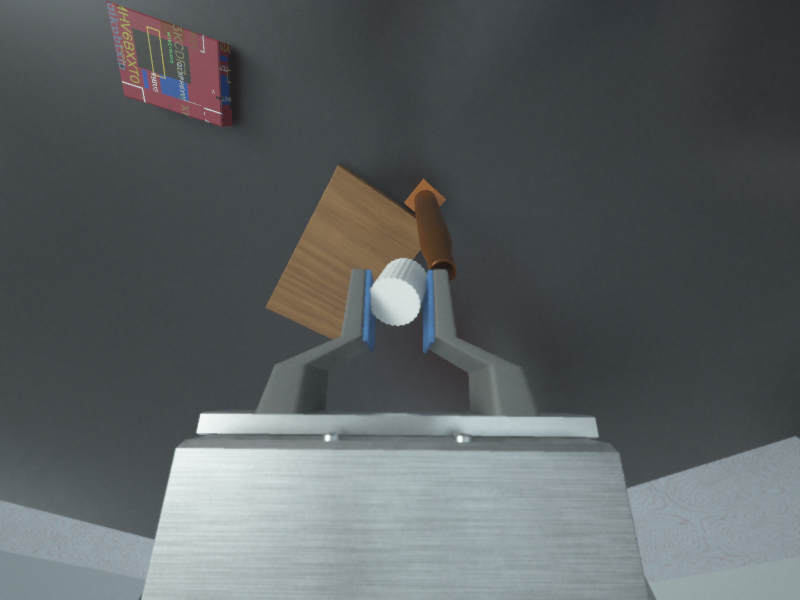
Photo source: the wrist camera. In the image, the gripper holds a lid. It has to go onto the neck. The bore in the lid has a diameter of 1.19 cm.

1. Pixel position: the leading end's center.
[404, 279]

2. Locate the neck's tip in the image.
[443, 272]

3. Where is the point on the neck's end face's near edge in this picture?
[441, 259]

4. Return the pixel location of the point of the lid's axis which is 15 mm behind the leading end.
[395, 297]

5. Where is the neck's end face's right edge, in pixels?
[457, 270]

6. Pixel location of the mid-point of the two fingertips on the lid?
[399, 283]

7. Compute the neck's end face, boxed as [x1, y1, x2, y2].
[428, 259, 457, 284]

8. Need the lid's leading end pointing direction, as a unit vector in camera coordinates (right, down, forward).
[0.21, -0.45, 0.87]

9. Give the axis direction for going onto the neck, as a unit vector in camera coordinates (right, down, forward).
[0.00, -0.56, 0.83]

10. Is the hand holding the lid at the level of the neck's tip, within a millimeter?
no

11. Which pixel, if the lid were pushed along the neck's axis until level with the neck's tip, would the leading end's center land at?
[404, 268]

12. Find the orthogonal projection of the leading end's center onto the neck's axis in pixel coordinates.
[445, 283]

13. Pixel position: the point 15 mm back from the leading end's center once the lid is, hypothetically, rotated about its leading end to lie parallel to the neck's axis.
[405, 303]

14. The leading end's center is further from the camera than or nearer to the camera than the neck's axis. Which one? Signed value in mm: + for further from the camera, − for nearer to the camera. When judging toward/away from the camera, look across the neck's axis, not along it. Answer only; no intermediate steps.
-4.0

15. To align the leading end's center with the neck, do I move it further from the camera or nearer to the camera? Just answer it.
further

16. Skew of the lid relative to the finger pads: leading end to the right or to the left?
right

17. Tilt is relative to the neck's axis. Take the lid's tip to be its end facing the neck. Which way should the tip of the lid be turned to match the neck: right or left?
Left

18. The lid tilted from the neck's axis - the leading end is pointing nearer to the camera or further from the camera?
further

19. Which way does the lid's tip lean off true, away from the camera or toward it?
Away
